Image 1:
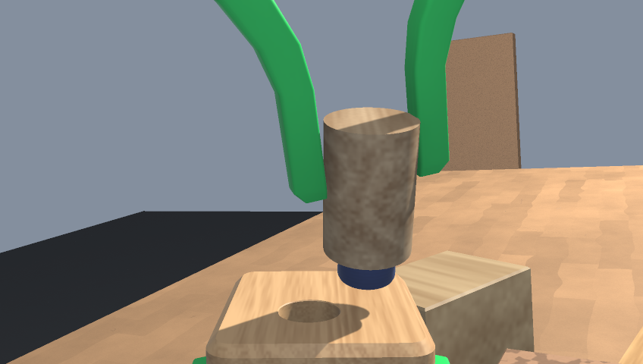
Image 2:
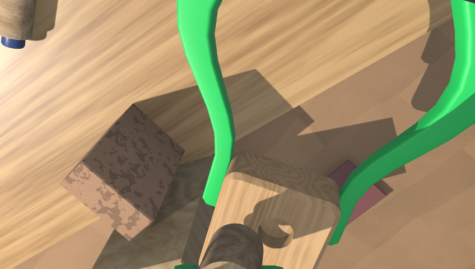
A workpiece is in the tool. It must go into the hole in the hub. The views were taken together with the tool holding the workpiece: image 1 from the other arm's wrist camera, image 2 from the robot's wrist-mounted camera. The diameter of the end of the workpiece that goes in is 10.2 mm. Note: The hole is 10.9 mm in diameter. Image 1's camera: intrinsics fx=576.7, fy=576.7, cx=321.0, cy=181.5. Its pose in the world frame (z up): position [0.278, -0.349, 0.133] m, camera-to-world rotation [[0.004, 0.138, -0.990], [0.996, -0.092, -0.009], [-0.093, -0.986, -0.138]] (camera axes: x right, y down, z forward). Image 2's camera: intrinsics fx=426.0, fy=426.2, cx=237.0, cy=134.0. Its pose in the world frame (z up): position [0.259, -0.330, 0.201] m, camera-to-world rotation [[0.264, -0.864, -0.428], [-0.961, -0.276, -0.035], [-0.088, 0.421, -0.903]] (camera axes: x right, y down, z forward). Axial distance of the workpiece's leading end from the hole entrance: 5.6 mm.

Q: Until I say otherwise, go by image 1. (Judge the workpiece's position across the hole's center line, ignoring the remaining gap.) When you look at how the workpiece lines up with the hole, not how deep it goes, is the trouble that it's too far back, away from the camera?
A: Yes

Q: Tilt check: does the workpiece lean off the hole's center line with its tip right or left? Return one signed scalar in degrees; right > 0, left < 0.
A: -1

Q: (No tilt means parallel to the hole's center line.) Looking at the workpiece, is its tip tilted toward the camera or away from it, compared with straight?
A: away

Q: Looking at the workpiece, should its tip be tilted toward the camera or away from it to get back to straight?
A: toward
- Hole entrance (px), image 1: (309, 310)
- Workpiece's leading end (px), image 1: (366, 274)
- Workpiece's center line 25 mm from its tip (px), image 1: (370, 141)
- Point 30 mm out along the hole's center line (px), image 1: (307, 138)
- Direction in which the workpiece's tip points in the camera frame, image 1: [0.00, 0.92, 0.38]
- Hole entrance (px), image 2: (275, 234)
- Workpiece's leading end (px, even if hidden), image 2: (238, 241)
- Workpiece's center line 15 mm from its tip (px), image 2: (232, 265)
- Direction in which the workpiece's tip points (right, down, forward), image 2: [0.11, -0.17, 0.98]
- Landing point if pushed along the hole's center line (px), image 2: (241, 229)
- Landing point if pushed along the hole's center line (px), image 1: (365, 304)

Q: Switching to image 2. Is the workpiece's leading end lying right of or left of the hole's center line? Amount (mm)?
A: Left, 10 mm
